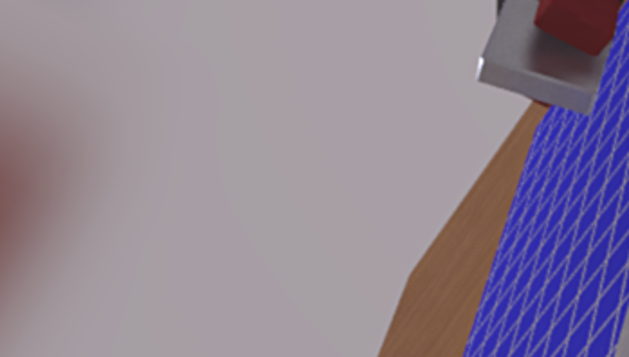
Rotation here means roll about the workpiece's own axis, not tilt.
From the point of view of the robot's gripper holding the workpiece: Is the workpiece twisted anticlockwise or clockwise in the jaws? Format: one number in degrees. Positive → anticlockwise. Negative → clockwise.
-18

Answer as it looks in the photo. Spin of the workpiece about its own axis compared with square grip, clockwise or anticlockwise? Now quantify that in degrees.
anticlockwise, 18 deg

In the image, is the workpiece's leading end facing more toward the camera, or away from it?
toward
